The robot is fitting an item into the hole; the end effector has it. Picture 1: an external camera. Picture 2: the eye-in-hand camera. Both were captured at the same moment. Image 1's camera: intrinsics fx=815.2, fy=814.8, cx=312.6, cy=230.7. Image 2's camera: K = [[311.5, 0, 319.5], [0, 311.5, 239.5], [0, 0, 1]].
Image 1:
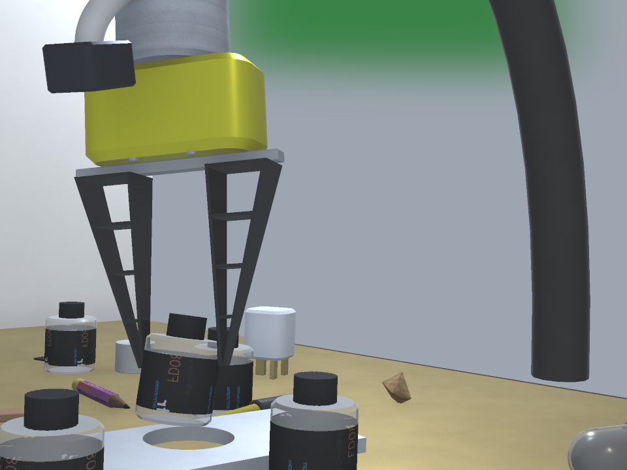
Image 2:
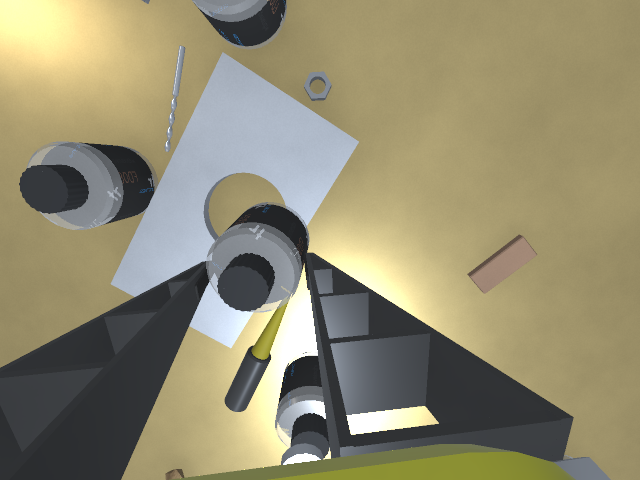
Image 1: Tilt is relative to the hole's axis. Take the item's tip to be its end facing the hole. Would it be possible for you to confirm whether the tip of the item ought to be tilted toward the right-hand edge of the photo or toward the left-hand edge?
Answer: It ought to be tilted toward the right-hand edge.
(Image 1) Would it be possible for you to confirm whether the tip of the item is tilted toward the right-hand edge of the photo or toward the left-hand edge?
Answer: It is tilted toward the left-hand edge.
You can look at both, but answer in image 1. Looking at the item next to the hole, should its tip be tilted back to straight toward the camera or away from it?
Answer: Its tip should be tilted back away from the camera.
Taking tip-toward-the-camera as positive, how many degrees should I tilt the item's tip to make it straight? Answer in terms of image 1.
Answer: -5 degrees
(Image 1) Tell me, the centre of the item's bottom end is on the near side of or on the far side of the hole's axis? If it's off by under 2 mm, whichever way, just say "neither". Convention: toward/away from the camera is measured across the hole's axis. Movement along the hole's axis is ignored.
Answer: Far side
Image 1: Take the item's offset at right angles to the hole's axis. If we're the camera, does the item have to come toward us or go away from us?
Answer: toward us
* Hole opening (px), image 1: (188, 437)
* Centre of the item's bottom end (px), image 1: (172, 420)
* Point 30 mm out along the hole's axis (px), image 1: (190, 379)
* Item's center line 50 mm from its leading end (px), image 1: (186, 327)
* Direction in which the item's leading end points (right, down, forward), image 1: [-0.13, 0.99, -0.11]
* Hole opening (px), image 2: (245, 215)
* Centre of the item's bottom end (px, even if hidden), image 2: (273, 236)
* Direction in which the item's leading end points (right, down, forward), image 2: [0.07, -0.37, 0.93]
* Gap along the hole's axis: 0.0047 m
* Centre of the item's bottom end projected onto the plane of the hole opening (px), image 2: (274, 234)
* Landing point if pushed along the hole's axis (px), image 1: (172, 429)
